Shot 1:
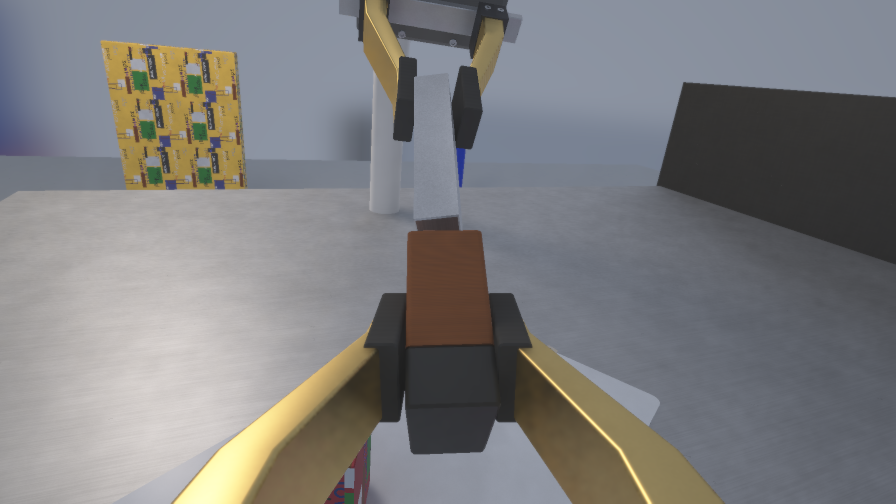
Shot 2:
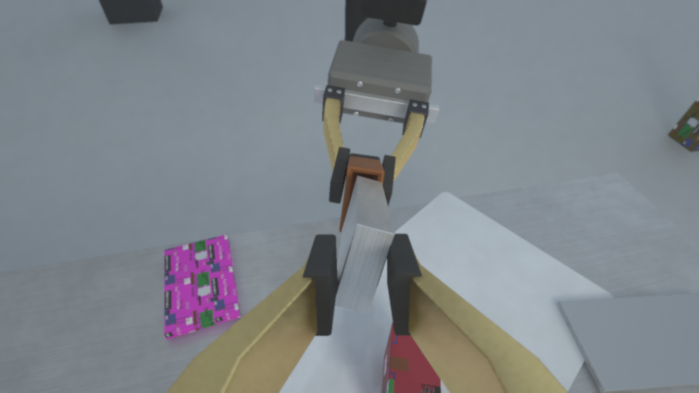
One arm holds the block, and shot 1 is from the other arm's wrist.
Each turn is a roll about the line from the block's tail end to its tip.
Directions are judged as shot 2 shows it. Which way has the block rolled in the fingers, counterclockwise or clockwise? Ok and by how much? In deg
16.6° clockwise

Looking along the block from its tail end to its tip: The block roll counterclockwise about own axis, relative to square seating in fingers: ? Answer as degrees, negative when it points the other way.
-16.6
